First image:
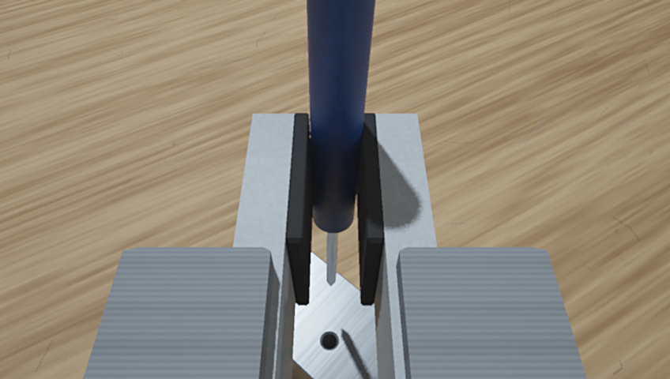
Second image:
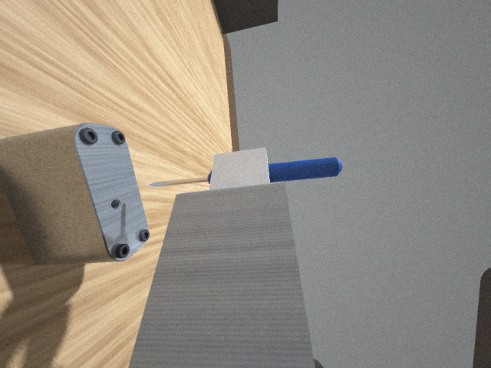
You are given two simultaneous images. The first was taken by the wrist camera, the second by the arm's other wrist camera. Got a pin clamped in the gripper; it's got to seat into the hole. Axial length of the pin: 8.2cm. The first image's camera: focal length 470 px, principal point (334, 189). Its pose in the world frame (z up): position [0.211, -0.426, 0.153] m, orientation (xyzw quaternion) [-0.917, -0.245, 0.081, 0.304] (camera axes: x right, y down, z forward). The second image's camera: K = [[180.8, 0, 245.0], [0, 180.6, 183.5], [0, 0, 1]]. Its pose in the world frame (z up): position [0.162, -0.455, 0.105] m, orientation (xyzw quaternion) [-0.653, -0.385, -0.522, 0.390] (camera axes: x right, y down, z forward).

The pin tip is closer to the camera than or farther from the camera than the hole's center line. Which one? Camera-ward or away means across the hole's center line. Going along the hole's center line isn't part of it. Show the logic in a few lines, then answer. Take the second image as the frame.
The second image: leading end at (148, 185), hole at (116, 204)
The first image: leading end at (330, 286), hole at (329, 340)
Let g be the gap along the axis, d the offset away from the second image's camera, and s the offset downward in the second image
s ≈ -6.8 mm
In the second image it looks 12.2 mm out along the axis: 0.71 g + 0.7 d + 0.03 s = 12.2
In the first image it looks 0.7 mm across the axis (right is positive): 0.81 d + 0.59 s = 0.7
Solving: g = 11.7 mm, d = 5.8 mm
Final answer: Farther
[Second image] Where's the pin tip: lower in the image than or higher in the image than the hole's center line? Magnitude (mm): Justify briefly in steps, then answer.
Leading end at (148, 185), hole at (116, 204)
Gap along the axis ≈ 11.8 mm
Pushed straight in, it lands at (125, 187)
Its miss has a component of 15.3 px up in the image
Scale that way ≈ 2.24 px/mm
Offset = 15.3 / 2.24 = 6.8 mm
Final answer: 6.8 mm higher
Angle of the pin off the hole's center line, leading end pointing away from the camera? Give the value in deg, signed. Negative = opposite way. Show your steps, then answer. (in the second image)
If it were straight, the pin would be seen about 53° from end-on
It's seen about 54° from end-on
Its tail end leans 54 - 53 = 1° farther from the camera, so its leading end points closer to the camera
Final answer: -1
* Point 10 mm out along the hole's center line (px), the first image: (329, 325)
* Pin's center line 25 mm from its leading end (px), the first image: (332, 230)
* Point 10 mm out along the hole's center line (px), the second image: (137, 202)
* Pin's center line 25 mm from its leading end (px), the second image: (201, 180)
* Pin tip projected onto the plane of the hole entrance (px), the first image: (331, 306)
